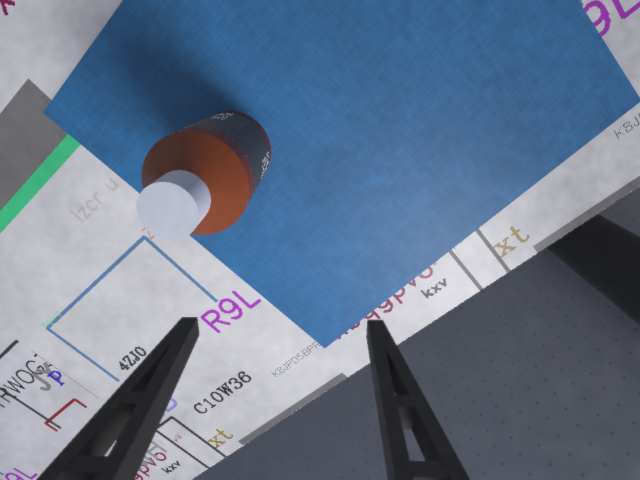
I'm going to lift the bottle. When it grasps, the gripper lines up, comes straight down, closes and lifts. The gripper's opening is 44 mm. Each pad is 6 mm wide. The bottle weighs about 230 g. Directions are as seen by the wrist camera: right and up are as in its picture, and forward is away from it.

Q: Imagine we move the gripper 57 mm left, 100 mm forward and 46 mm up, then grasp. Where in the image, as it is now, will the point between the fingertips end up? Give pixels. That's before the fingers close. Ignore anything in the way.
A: (188, 194)

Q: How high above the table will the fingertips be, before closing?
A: 120 mm

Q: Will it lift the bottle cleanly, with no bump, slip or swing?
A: Yes.

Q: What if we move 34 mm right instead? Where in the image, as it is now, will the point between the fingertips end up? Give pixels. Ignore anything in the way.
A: (413, 327)

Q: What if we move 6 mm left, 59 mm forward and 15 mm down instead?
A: (281, 332)
